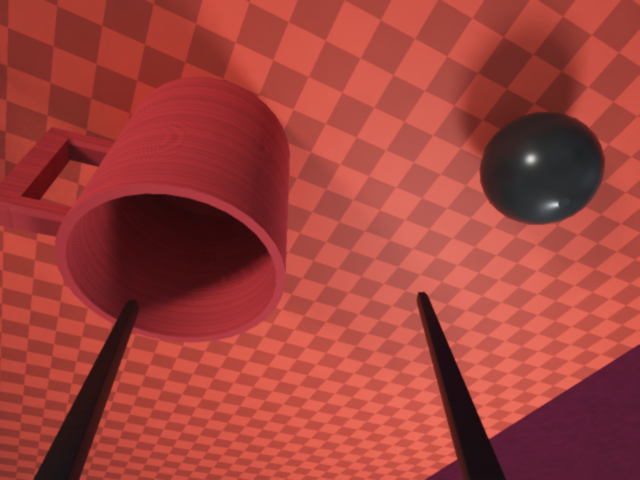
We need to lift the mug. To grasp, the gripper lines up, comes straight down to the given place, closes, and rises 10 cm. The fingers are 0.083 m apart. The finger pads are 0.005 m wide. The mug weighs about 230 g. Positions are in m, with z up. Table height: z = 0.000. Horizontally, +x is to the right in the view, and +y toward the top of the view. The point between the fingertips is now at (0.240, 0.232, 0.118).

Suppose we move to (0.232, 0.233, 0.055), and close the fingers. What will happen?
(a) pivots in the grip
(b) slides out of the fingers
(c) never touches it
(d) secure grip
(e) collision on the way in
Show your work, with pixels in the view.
Open fingertips: (161, 184) and (367, 179)
Their height above the table: 0.055 m
Way in: clear.
The fingers overlap it by 0.033 m from their tips.
Width at the pads: 0.006 m
Once gripped, the pads press on it head-on.
Weight: about 230 g
Center of mass: (185, 193), 0.044 m horizontally from the middle of where it's gripped
The pads can hold that.
Answer: d
